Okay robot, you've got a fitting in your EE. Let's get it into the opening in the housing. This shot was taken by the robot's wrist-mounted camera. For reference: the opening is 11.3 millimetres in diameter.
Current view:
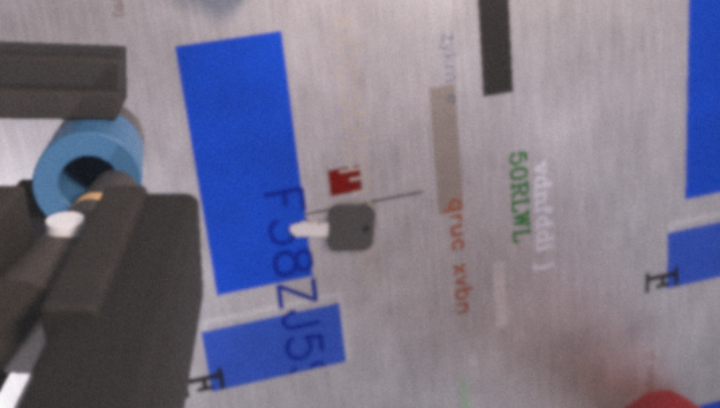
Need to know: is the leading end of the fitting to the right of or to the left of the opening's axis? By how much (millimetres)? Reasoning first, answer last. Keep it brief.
Tip at (116, 192), opening at (87, 183)
Gap along the axis ≈ 2.7 mm
Pushed straight in, it lands at (117, 187)
Its miss has a component of 29.6 px to the right
Scale that way ≈ 5.04 px/mm
Offset = 29.6 / 5.04 = 5.9 mm
=> 5.9 mm right
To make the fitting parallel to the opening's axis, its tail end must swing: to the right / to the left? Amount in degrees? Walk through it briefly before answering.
Tip at (116, 192)
30 mm back along its center line: (62, 266)
If it were straight, that would be at (103, 264)
The difference has a component of 39.8 px to the left
At about 6.88 px/mm, that's 39.8 / 6.88 = 5.8 mm
Its tail end leans asin(5.8 / 30) = 11° that way, so its tip points to the right
=> 11° right
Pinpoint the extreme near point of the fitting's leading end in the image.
(121, 171)
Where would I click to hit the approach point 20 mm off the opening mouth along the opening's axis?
(74, 224)
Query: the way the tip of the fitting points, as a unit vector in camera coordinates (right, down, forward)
[-0.01, -0.20, 0.98]
